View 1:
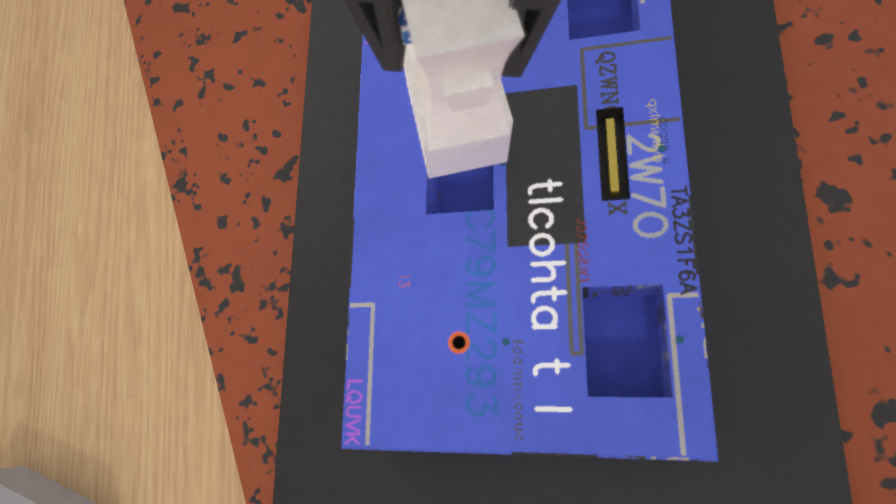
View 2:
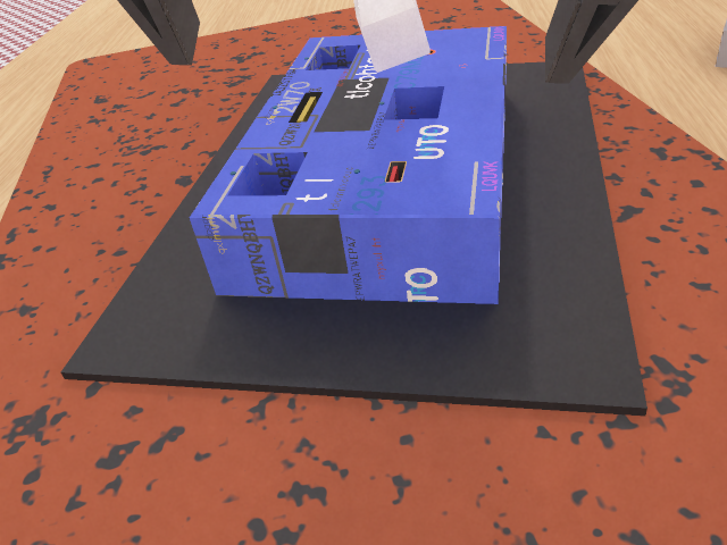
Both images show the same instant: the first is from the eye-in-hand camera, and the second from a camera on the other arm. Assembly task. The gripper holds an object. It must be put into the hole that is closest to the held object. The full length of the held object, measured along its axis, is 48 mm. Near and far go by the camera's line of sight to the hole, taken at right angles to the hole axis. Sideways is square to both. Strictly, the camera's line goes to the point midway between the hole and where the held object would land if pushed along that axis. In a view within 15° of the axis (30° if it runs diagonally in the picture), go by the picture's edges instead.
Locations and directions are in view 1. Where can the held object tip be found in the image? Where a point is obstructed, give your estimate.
(455, 125)
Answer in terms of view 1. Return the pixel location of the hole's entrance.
(459, 166)
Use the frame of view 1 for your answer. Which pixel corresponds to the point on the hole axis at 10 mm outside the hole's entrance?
(451, 152)
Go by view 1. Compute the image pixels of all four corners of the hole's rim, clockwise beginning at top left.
(427, 126), (492, 119), (493, 209), (425, 214)
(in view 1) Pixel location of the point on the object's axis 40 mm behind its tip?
(451, 10)
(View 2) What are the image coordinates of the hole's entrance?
(415, 102)
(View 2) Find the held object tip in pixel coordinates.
(399, 48)
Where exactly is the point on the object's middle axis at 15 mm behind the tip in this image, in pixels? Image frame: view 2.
(386, 7)
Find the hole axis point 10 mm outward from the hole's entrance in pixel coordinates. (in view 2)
(413, 76)
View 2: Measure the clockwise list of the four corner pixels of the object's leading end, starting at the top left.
(372, 44), (419, 26), (429, 53), (377, 72)
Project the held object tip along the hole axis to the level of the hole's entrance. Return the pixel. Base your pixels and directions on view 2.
(404, 105)
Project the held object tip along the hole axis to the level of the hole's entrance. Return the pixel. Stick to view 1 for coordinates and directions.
(472, 158)
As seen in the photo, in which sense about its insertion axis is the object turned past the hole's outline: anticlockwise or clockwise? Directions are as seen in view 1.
anticlockwise
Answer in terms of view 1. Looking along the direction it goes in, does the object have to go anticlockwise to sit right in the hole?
No
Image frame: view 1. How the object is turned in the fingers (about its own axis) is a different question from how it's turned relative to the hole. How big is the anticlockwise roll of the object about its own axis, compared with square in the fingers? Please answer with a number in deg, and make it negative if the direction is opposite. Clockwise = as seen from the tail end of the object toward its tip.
17
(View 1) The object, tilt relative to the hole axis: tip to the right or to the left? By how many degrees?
Left, 13 degrees
